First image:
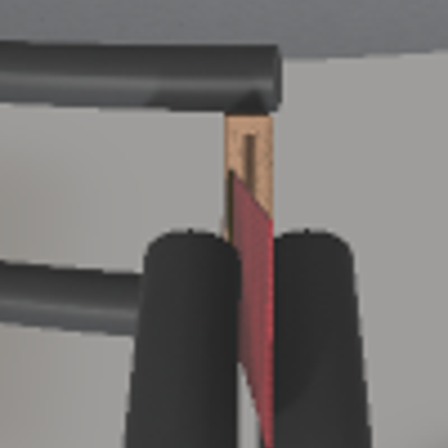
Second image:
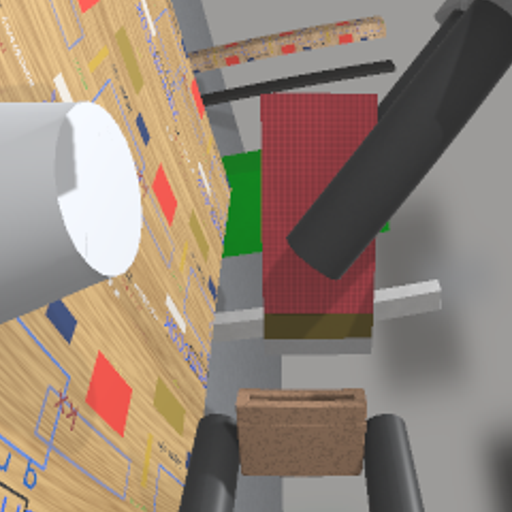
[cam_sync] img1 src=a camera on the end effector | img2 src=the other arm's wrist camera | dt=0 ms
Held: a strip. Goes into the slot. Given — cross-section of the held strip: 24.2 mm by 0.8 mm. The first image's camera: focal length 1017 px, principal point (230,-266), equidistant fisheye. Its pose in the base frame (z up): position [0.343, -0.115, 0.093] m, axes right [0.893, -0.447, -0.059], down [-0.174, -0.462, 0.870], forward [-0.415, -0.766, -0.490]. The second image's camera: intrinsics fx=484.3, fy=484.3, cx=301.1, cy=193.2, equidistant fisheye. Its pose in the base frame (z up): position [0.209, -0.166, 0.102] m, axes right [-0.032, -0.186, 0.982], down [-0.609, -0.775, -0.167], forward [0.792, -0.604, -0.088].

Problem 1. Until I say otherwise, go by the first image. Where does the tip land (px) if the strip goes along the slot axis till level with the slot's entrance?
(227,229)
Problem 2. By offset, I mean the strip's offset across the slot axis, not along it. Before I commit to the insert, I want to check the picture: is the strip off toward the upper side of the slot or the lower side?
It's off toward the lower side in the picture.
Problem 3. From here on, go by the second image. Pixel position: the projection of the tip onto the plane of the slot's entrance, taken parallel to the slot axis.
(317,406)
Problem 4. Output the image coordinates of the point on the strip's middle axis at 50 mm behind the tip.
(319,128)
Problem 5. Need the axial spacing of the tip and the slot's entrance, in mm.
14.5 mm
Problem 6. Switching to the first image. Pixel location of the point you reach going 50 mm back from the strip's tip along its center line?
(262,319)
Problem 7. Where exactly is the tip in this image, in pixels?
(229,243)
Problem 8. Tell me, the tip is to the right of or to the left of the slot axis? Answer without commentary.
Left
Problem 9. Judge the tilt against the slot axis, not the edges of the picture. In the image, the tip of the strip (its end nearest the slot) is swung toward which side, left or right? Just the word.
left
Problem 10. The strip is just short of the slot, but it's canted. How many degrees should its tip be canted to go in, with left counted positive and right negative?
-3°
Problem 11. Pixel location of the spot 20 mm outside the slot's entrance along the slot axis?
(255,225)
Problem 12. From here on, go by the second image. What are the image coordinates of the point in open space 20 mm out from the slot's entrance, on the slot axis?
(301,325)
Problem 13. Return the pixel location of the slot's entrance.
(301,397)
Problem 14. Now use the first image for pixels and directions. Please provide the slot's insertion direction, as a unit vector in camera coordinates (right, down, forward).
[-0.02, 0.33, 0.95]
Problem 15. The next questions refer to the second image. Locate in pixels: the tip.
(318,354)
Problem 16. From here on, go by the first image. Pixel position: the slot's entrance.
(249,207)
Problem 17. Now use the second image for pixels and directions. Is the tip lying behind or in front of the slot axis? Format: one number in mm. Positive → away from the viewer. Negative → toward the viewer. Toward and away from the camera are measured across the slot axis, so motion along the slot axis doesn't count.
-3.6
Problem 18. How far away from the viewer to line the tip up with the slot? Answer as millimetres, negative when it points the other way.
3.6
